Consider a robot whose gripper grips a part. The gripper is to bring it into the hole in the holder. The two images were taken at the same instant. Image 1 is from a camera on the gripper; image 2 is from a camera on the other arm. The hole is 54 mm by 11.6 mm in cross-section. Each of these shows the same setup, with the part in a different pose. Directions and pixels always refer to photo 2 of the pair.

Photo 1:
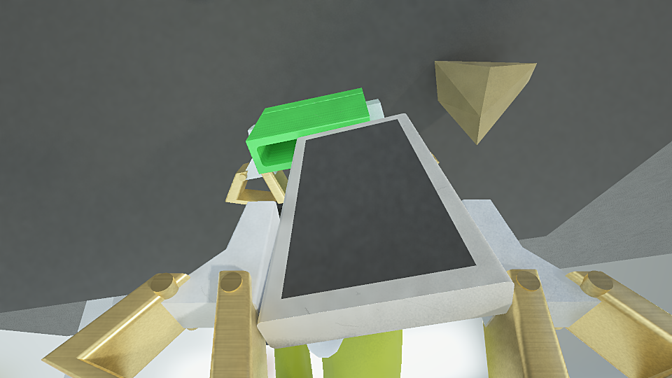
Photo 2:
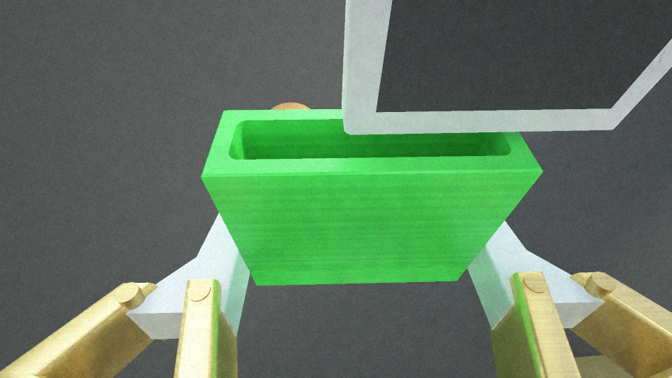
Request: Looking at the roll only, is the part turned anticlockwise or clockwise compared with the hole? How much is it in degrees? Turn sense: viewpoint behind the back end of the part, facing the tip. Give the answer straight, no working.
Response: anticlockwise, 1°
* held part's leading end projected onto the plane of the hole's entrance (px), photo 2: (470, 125)

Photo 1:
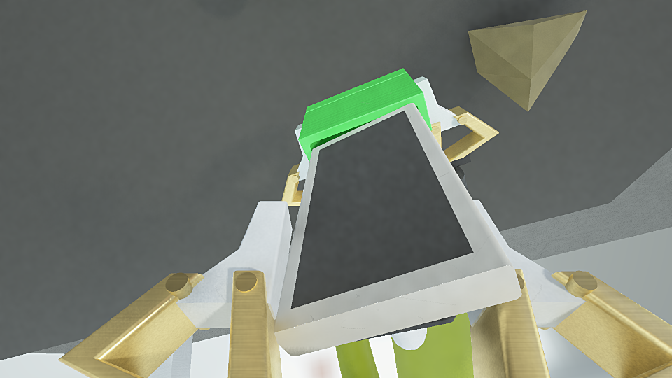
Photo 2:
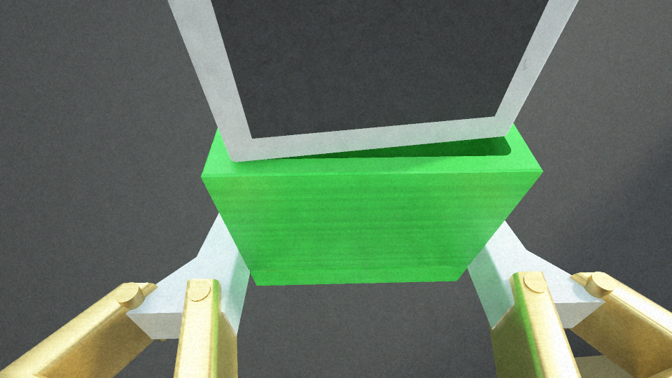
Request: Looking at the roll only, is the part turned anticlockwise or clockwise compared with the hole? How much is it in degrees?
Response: anticlockwise, 5°
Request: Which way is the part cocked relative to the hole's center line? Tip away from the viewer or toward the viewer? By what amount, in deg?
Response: toward, 1°
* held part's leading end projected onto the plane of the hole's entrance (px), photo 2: (368, 136)

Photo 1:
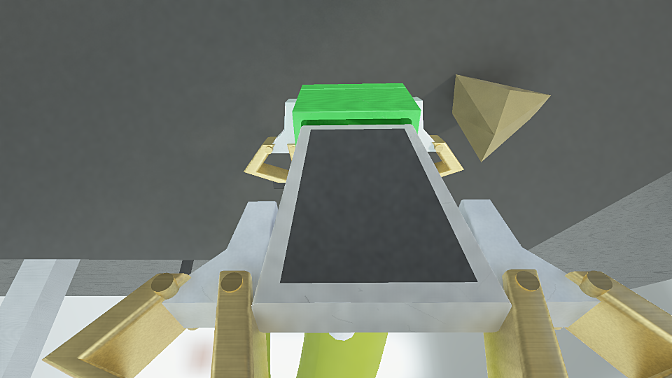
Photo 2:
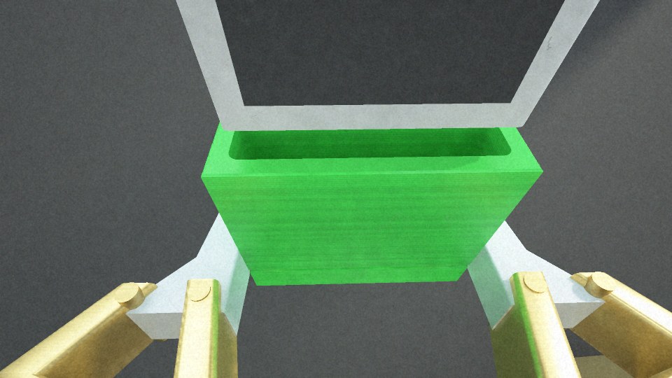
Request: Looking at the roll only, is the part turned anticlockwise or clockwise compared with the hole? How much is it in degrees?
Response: 0°
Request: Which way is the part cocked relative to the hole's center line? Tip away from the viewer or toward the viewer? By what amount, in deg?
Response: 0°
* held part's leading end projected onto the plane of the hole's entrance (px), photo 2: (369, 136)
